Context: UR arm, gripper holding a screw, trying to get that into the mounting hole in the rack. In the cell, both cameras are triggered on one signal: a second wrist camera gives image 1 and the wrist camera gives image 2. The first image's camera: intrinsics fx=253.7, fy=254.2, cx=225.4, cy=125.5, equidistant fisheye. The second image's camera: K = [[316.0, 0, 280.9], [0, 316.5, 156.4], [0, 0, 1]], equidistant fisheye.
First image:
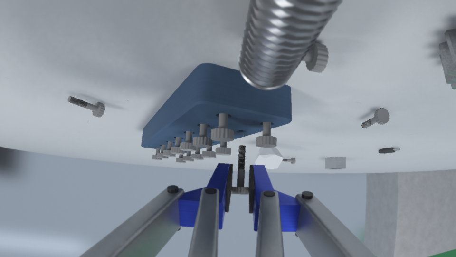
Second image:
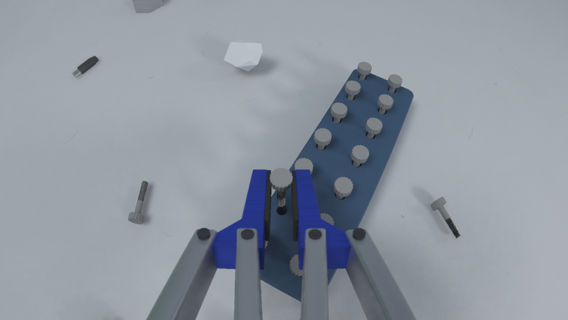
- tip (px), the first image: (242, 145)
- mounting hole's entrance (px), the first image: (242, 131)
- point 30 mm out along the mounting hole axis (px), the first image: (239, 187)
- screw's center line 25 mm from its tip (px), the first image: (240, 192)
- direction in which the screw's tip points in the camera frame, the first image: [0.05, -0.97, 0.23]
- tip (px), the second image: (281, 203)
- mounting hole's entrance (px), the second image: (281, 209)
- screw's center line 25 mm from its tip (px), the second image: (281, 178)
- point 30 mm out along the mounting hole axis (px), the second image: (281, 181)
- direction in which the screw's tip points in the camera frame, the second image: [0.00, 0.54, 0.84]
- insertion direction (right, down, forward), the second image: [0.00, 0.54, 0.84]
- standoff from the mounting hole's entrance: 7.7 mm
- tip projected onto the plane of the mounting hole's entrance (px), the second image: (281, 209)
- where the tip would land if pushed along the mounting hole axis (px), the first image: (242, 131)
